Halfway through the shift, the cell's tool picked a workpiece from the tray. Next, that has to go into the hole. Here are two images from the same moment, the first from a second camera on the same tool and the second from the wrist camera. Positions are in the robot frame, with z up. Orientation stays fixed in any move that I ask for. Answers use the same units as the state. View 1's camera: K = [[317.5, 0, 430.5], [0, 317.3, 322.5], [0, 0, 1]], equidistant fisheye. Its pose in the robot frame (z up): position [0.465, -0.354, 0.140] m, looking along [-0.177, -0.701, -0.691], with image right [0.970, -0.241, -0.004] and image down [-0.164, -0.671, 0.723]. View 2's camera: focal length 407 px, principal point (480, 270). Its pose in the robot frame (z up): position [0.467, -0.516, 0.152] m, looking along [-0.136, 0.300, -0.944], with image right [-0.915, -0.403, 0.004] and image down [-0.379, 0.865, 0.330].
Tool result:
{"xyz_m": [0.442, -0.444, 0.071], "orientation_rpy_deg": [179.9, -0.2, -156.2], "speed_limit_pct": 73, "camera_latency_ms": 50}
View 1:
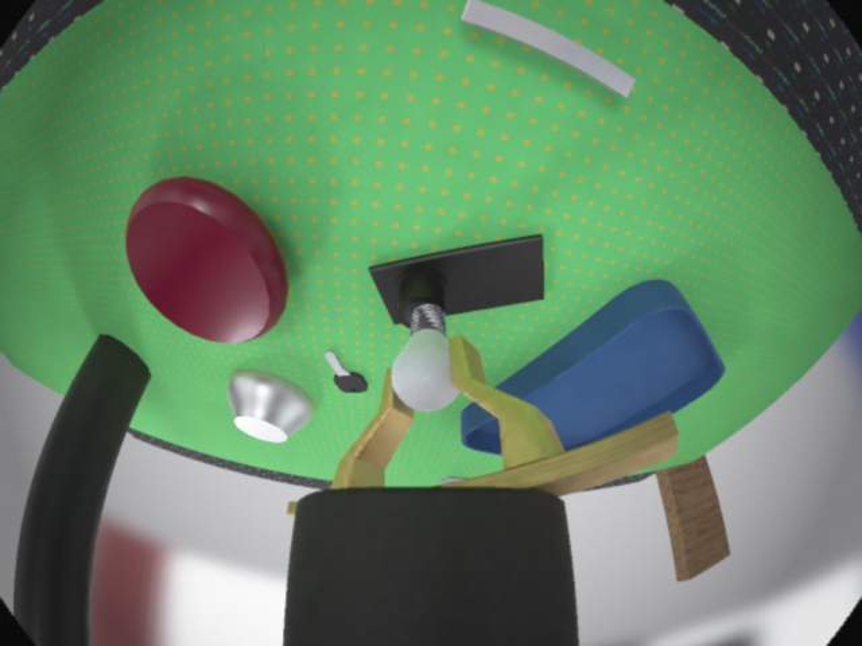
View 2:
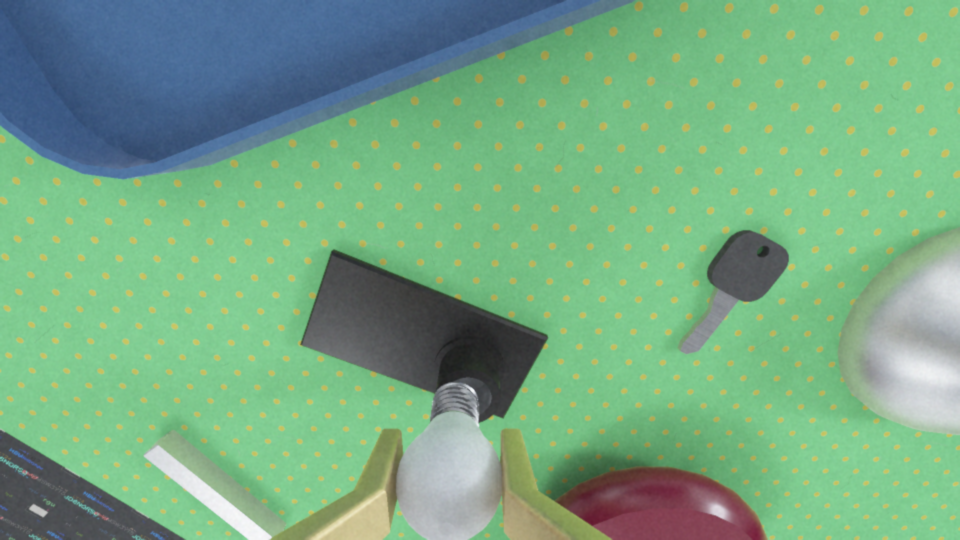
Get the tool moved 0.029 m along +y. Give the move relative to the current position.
[0.000, 0.029, 0.000]
